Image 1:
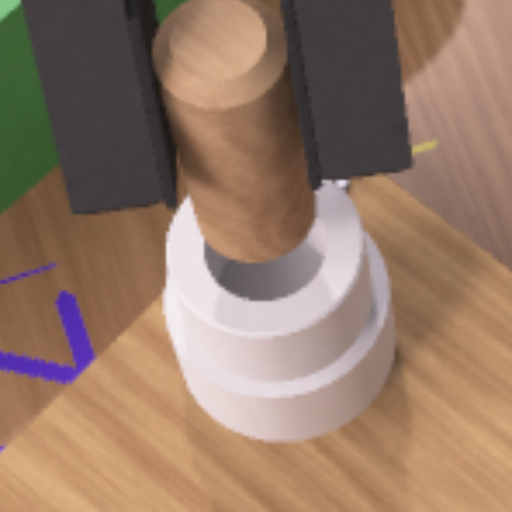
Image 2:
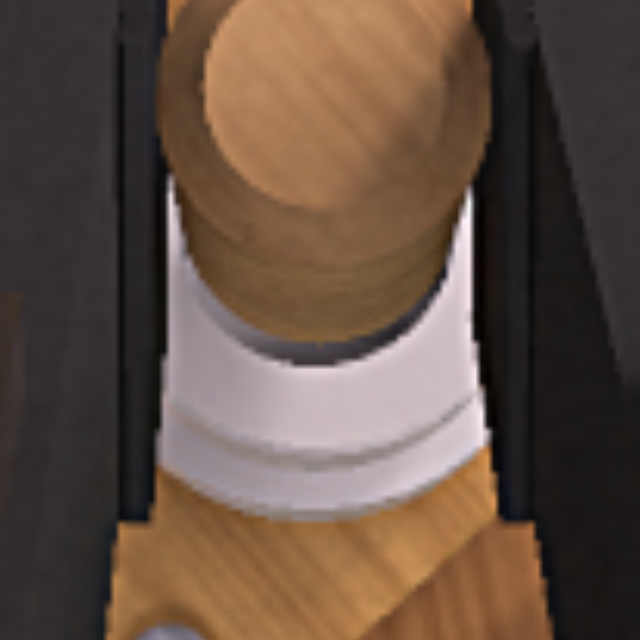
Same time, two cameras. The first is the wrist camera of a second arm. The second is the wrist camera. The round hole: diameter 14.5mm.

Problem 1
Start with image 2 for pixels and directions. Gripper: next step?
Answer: It's lined up and straight, so guide it straight in.
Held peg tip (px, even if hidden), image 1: (258, 216)
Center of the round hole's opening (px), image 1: (265, 245)
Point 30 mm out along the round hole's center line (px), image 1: (234, 113)
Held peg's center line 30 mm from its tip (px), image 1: (226, 78)
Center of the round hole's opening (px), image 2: (315, 223)
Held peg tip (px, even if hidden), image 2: (317, 206)
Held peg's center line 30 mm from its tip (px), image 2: (322, 114)
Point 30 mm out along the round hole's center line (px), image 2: (322, 139)
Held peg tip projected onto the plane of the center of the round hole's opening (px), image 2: (316, 223)
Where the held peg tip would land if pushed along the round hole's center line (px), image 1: (265, 245)
